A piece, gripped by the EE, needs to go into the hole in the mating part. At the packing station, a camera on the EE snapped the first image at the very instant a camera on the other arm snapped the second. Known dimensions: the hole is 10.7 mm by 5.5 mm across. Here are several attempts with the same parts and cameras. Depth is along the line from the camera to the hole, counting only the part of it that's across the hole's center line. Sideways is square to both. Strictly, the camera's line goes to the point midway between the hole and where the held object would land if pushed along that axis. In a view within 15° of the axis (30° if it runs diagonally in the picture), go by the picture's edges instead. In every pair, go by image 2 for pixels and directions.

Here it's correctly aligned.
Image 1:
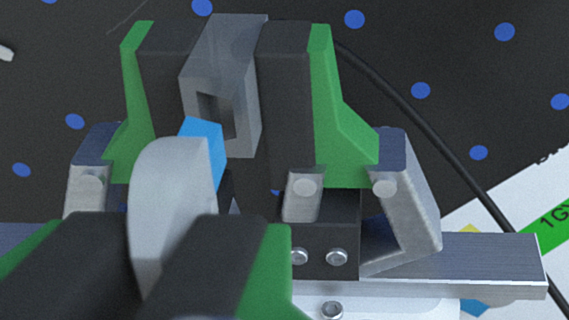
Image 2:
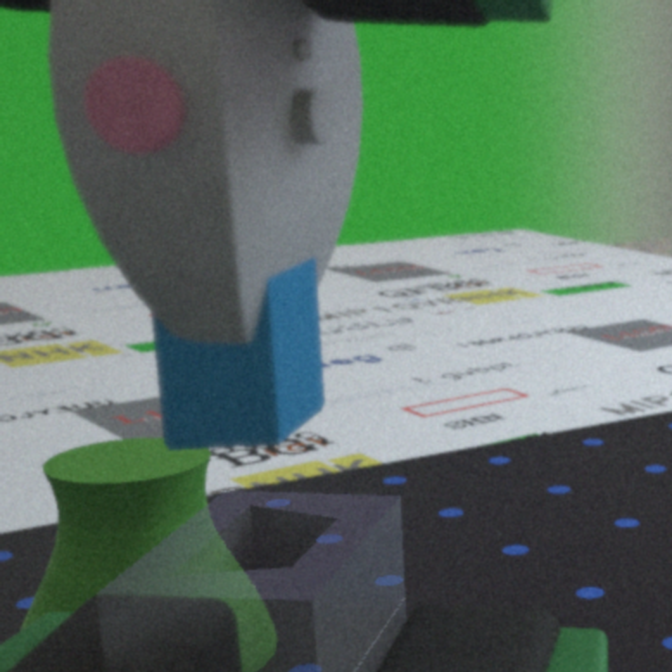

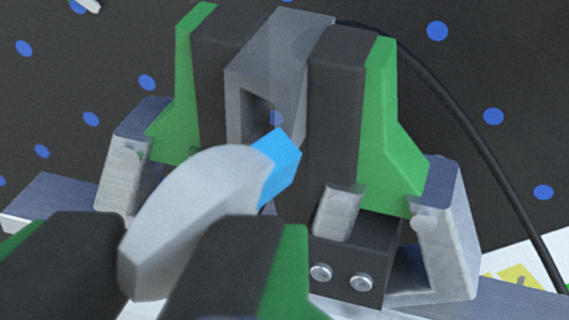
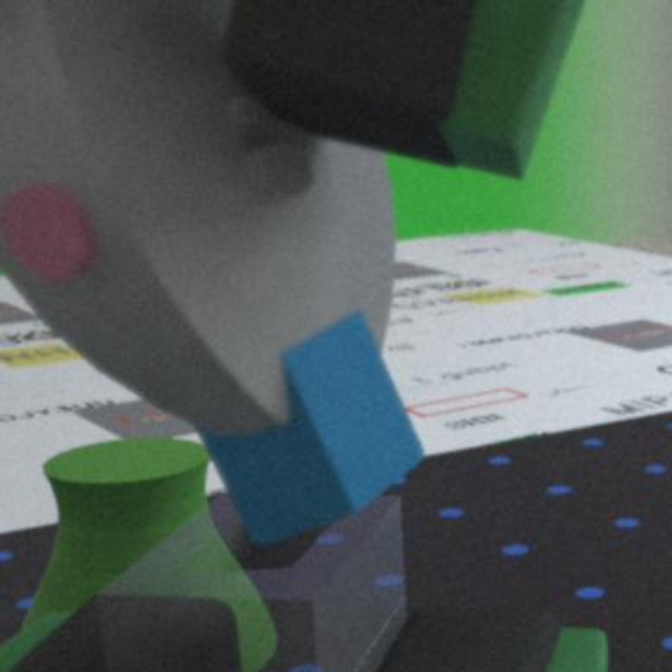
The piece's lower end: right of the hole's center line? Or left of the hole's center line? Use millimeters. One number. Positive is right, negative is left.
4.5

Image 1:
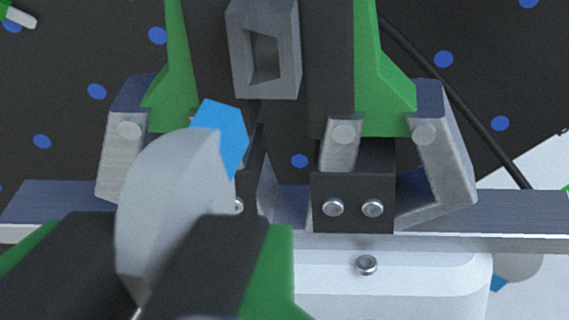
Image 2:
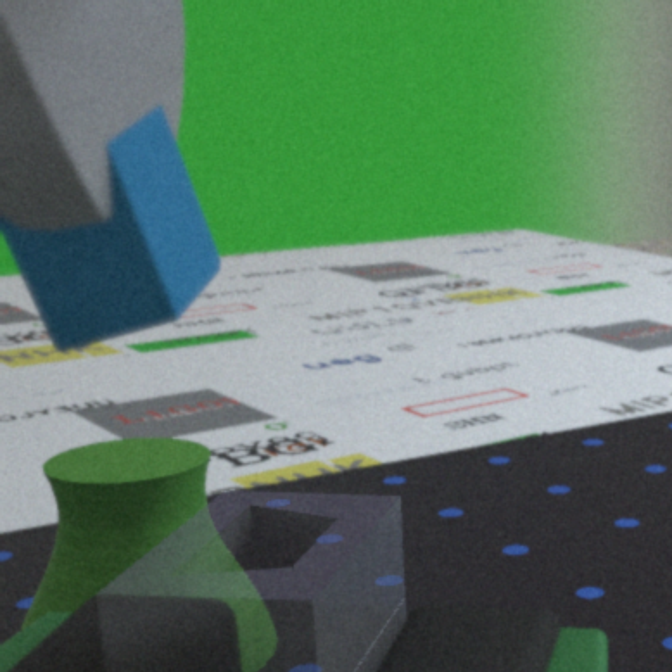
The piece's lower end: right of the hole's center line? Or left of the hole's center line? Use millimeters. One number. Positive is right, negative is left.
-4.3
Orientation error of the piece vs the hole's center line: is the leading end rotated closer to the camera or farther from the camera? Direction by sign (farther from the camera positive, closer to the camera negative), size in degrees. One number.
7

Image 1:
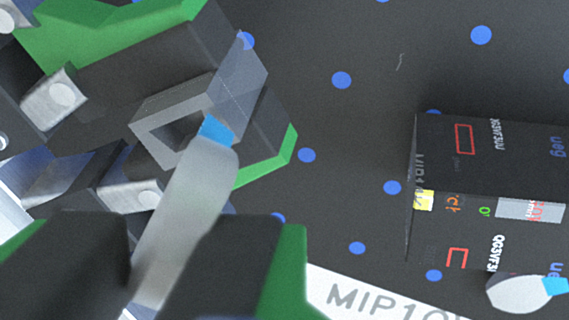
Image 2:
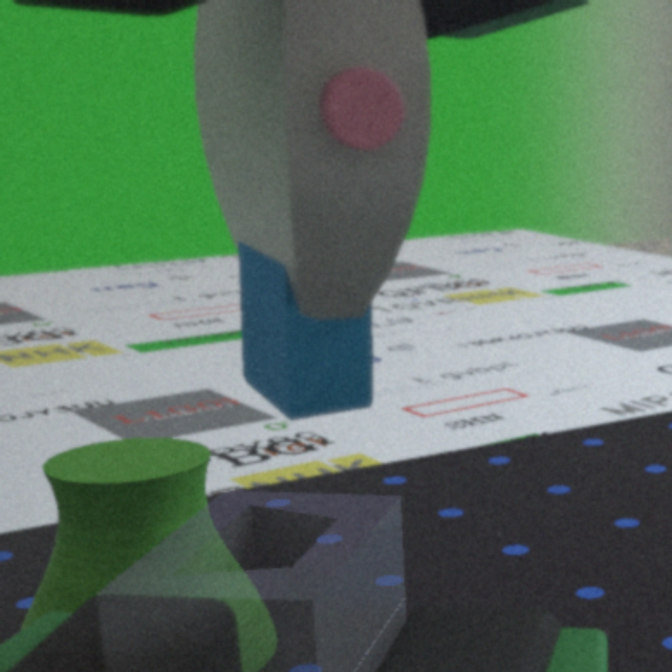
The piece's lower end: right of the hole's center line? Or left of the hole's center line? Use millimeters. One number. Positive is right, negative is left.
2.9
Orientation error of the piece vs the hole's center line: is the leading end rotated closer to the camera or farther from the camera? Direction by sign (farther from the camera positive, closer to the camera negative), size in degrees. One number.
-1
